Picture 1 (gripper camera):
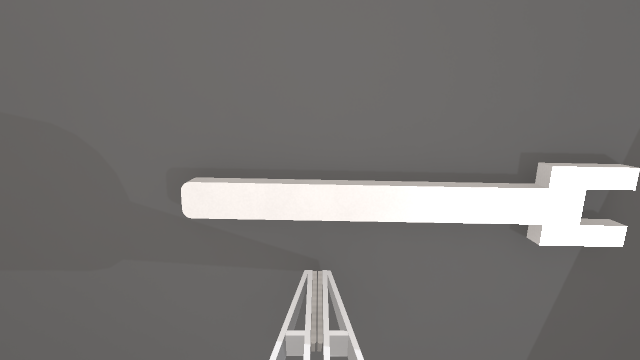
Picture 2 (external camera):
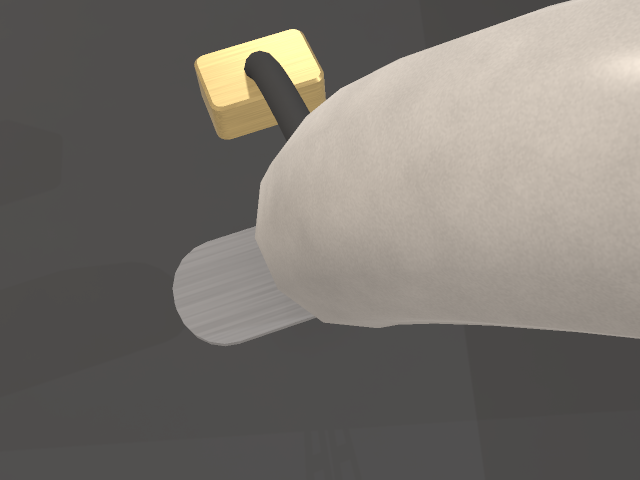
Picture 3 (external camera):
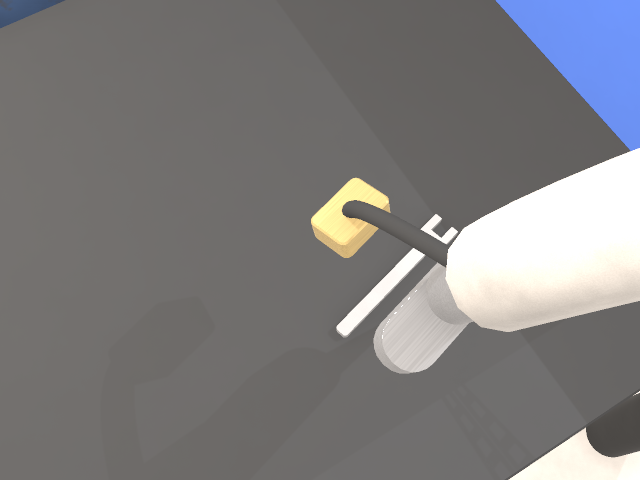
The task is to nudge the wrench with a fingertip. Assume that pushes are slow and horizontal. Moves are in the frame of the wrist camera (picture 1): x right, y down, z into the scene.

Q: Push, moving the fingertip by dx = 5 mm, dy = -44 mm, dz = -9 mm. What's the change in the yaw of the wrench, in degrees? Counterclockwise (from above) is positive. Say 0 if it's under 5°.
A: -17

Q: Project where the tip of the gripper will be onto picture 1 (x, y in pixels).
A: (330, 156)

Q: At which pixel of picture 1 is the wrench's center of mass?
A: (425, 201)

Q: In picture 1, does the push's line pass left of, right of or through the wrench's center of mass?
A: Left of it
